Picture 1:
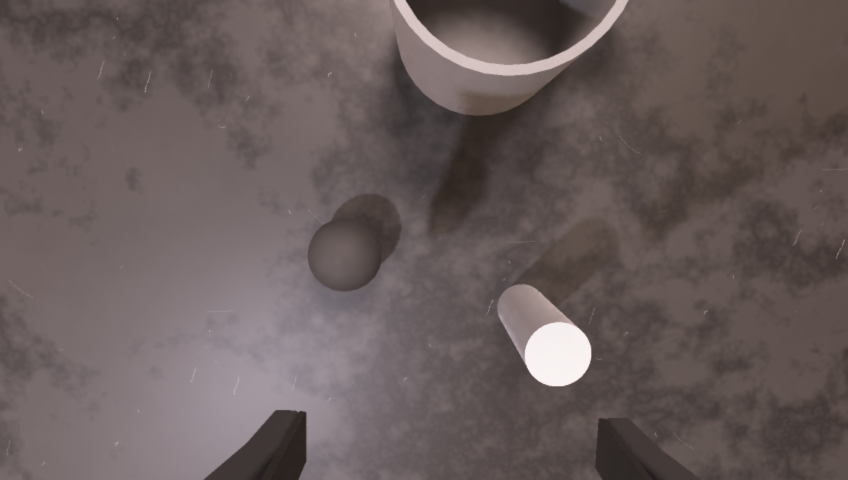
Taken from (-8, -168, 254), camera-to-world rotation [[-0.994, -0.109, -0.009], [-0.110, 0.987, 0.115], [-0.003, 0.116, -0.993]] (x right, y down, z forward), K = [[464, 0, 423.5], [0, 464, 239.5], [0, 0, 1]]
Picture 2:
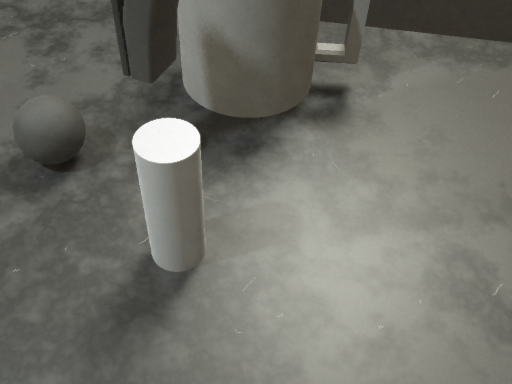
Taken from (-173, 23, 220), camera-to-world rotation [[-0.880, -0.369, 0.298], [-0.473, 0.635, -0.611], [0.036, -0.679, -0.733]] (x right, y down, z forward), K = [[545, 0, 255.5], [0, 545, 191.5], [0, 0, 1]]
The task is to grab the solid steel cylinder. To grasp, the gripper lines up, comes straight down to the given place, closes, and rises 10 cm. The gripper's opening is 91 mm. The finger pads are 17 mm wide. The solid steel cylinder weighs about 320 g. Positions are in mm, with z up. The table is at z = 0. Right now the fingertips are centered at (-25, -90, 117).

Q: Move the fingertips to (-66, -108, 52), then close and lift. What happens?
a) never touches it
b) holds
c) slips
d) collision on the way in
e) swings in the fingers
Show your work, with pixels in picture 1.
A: Open fingertips: (436, 330) and (639, 335)
Their height above the table: 52 mm
Way in: clear.
The fingers overlap it by 21 mm from their tips.
Width at the pads: 26 mm
Once gripped, the pads press on it head-on.
Weight: about 320 g
Center of mass: (536, 327), 2 mm horizontally from the middle of where it's gripped
The pads can hold that.
Answer: b

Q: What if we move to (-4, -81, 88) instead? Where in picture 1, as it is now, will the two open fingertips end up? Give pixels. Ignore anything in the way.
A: (267, 412) and (508, 418)

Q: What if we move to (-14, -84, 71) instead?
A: (307, 388) and (527, 393)

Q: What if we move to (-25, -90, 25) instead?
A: (352, 339) and (530, 343)

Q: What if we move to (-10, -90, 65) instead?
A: (303, 367) and (517, 372)

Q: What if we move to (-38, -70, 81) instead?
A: (357, 437) and (587, 443)
